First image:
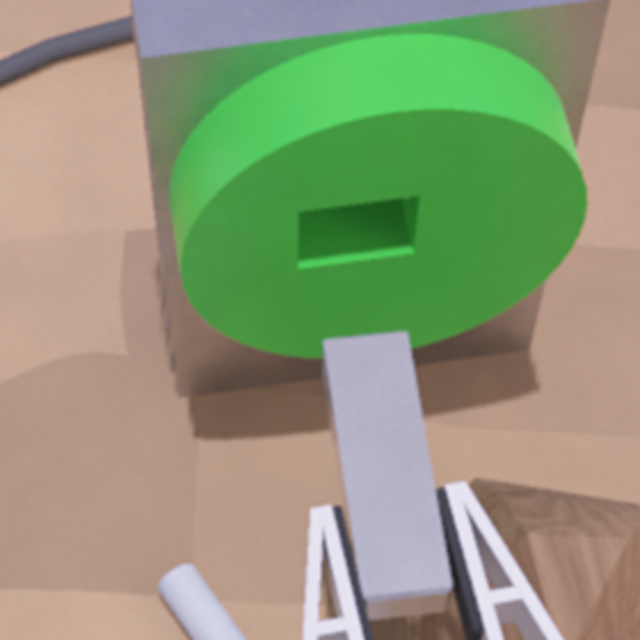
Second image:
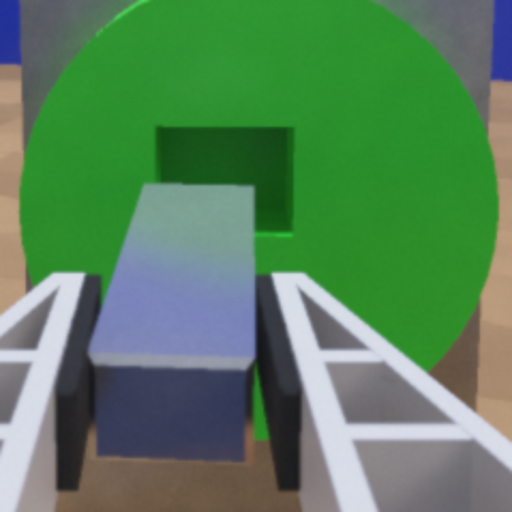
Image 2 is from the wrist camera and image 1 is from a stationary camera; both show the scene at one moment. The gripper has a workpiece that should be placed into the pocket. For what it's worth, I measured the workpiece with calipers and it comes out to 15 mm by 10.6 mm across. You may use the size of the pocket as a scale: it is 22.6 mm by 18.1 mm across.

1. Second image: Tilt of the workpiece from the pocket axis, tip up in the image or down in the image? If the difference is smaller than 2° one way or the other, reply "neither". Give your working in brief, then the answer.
Tip at [199, 219]
30 mm back along its center line: [184, 315]
If it were straight, that would be at [194, 300]
The difference has a component of 15.5 px down in the image
At about 8.84 px/mm, that's 15.5 / 8.84 = 1.8 mm
Its rear end leans asin(1.8 / 30) = 3° that way, so its tip points up in the image
Final answer: Up
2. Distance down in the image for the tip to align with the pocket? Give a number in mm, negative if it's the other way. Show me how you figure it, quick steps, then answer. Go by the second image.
Tip at [199, 219], pocket at [224, 181]
Gap along the axis ≈ 25.9 mm
Pushed straight in, it lands at [201, 173]
Its miss has a component of 7.8 px up in the image
Scale that way ≈ 5.99 px/mm
Offset = 7.8 / 5.99 = 1.3 mm
Final answer: 1.3
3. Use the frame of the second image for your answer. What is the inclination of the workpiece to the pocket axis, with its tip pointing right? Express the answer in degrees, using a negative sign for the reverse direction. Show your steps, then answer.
Tip at [199, 219]
30 mm back along its center line: [184, 315]
If it were straight, that would be at [194, 300]
The difference has a component of 10.0 px left
At about 9.2 px/mm, that's 10.0 / 9.2 = 1.1 mm
Its rear end leans asin(1.1 / 30) = 2° that way, so its tip points right
Final answer: 2
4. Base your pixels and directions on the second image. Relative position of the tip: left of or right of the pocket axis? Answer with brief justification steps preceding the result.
Tip at [199, 219], pocket at [224, 181]
Gap along the axis ≈ 25.9 mm
Pushed straight in, it lands at [201, 173]
Its miss has a component of 22.6 px left
Scale that way ≈ 6.13 px/mm
Offset = 22.6 / 6.13 = 3.7 mm
Final answer: Left
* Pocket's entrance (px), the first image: [357, 232]
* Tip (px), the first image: [363, 347]
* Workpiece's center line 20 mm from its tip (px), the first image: [379, 446]
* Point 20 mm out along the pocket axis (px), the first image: [377, 321]
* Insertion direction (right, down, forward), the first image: [-0.14, -0.86, 0.49]
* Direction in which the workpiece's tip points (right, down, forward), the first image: [-0.11, -0.89, 0.43]
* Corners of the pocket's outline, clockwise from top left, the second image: [155, 126], [294, 127], [292, 236], [155, 234]
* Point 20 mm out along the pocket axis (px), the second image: [225, 216]
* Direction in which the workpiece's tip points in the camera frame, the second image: [0.07, -0.20, 0.98]
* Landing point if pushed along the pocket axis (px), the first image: [338, 231]
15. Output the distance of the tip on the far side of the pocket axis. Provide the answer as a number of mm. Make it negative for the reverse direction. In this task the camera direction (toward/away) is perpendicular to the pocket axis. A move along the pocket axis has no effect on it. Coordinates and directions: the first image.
-1.9
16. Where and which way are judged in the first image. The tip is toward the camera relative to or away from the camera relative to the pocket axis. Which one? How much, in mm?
Toward, 1.9 mm
